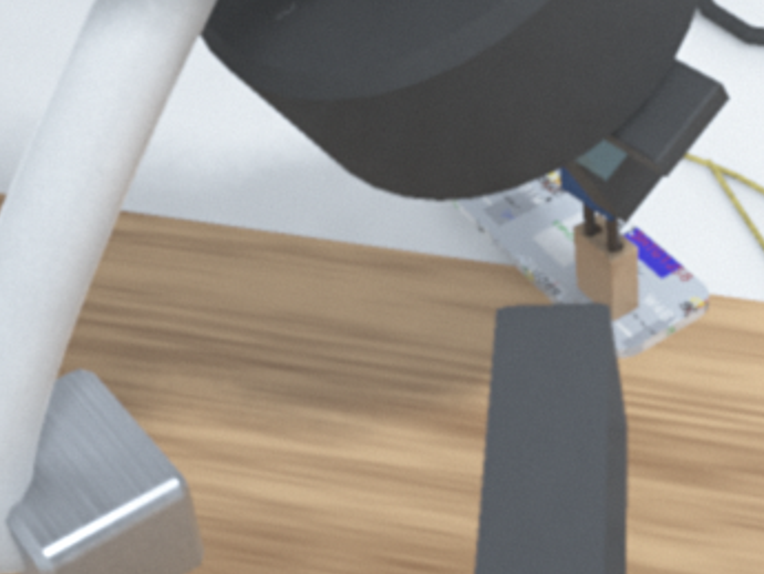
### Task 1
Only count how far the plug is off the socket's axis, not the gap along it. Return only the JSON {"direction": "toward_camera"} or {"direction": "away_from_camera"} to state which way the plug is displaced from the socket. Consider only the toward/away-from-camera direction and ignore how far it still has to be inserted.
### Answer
{"direction": "toward_camera"}
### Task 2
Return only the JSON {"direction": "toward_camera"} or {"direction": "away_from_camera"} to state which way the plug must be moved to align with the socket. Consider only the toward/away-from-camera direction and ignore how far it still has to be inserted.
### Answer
{"direction": "away_from_camera"}
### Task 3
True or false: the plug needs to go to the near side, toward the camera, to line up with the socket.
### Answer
False
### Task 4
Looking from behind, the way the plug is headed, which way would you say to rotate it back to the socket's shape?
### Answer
Clockwise.
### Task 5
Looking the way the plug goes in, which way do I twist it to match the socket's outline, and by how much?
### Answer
Clockwise, 7°
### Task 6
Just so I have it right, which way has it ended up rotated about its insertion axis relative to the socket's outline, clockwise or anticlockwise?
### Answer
Anticlockwise
